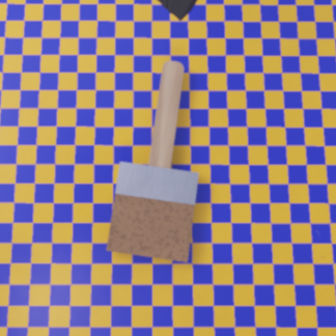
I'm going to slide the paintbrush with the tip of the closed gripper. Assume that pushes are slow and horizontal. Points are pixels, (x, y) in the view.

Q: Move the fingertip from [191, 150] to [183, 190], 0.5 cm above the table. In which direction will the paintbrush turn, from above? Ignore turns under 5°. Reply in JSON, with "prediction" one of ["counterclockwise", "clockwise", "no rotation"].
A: {"prediction": "clockwise"}

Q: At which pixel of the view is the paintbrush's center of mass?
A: [157, 179]

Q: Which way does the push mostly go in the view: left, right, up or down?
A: down
